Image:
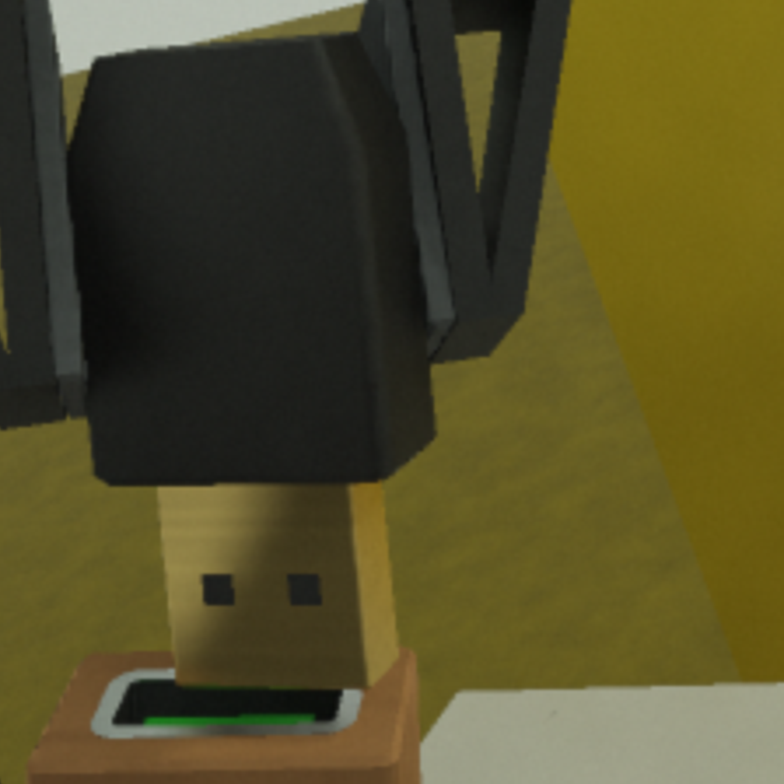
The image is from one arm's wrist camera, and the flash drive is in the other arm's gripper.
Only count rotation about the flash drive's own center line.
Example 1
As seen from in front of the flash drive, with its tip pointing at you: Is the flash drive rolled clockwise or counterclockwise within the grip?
counterclockwise
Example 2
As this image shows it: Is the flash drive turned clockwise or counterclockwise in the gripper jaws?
clockwise
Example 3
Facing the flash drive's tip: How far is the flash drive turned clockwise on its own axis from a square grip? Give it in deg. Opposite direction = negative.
-30
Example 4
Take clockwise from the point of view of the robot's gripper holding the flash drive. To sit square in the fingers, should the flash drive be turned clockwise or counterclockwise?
counterclockwise
